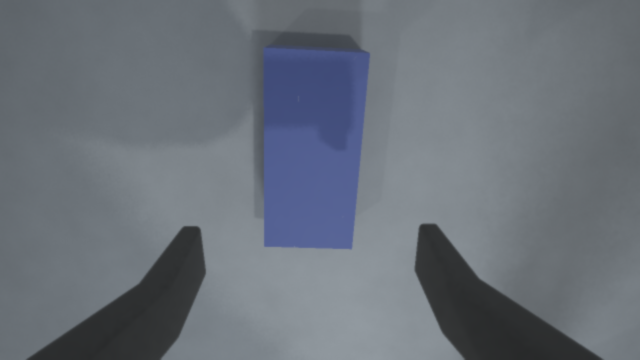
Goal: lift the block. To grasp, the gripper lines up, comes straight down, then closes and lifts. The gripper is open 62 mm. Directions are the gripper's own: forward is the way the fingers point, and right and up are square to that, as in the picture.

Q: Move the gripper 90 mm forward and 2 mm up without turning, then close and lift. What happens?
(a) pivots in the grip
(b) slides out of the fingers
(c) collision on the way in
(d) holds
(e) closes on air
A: d

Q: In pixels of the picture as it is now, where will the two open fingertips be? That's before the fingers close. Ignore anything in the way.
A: (247, 152) and (370, 151)

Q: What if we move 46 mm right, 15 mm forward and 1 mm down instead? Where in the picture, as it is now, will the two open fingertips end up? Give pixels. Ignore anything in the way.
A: (357, 226) and (542, 224)

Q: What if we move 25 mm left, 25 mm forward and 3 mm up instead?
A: (149, 204) and (328, 203)

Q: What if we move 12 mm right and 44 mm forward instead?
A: (261, 191) and (417, 190)

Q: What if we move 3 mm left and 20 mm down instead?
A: (201, 306) and (402, 303)

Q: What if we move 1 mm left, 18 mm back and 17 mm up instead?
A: (172, 228) and (439, 225)

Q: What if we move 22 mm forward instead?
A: (220, 216) and (400, 214)

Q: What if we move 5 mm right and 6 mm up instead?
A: (217, 233) and (434, 230)
